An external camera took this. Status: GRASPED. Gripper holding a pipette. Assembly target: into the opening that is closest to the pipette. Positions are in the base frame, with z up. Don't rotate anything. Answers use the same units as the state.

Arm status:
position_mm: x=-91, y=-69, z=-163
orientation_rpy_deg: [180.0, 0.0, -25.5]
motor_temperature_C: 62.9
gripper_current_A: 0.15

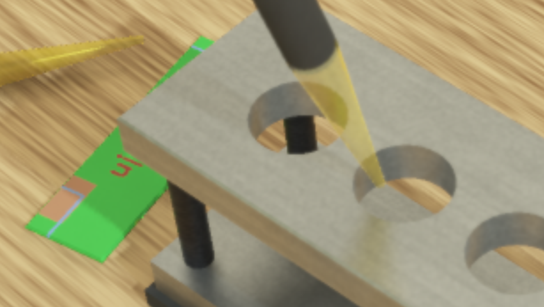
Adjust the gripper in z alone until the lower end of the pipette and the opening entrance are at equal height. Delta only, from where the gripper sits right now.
x=0, y=0, z=-1
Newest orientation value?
[180.0, 0.0, -25.5]
